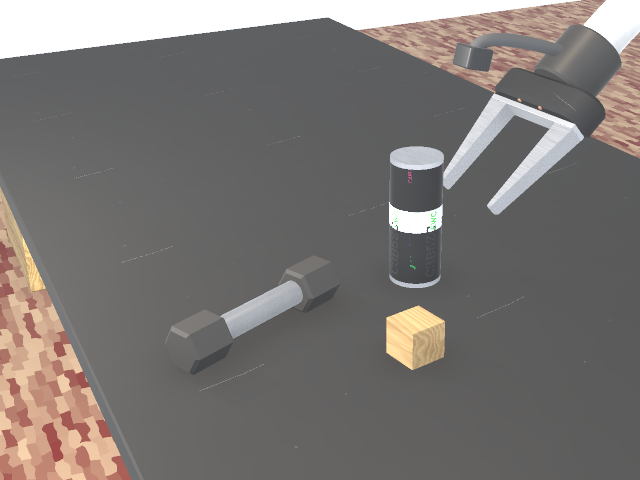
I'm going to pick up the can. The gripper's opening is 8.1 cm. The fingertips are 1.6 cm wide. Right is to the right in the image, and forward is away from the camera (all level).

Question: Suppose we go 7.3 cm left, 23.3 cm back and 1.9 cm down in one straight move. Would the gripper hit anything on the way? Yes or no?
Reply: Yes
